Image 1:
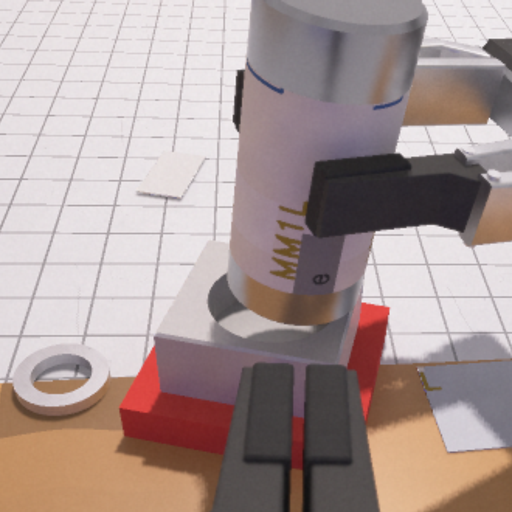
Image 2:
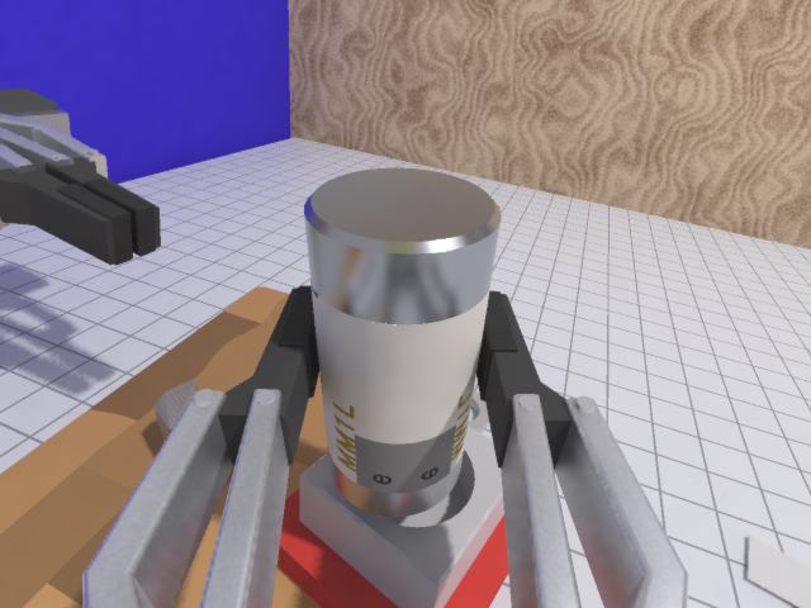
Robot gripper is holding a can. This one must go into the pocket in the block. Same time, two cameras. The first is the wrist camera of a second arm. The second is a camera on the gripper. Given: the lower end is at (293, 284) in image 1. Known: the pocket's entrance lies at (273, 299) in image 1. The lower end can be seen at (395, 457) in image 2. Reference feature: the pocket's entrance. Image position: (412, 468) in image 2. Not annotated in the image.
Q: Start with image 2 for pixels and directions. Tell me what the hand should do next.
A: Swing the can's tail end 4 degrees right and 5 degrees away from the camera, pivoting on its lower end. Shift the can 7.7 mm right and 6.1 mm away from the camera. Then slide it straight in.
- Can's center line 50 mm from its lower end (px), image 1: (311, 175)
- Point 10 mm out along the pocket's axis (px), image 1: (273, 280)
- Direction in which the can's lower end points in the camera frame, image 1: [-0.16, 0.69, 0.70]
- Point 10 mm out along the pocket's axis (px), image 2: (415, 452)
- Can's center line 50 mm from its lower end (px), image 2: (398, 367)
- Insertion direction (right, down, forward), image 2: [-0.12, 0.86, 0.50]
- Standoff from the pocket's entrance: 12.1 mm
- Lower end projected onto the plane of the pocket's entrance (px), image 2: (393, 477)
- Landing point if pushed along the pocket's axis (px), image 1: (292, 308)
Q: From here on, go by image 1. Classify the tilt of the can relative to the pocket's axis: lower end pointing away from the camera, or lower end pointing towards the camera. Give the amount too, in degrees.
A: Away, 2 degrees
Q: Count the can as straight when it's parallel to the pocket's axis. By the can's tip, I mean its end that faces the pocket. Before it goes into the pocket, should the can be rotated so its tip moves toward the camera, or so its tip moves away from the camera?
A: It should be rotated so its tip moves toward the camera.
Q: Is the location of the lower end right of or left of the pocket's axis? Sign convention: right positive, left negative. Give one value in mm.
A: 8.1
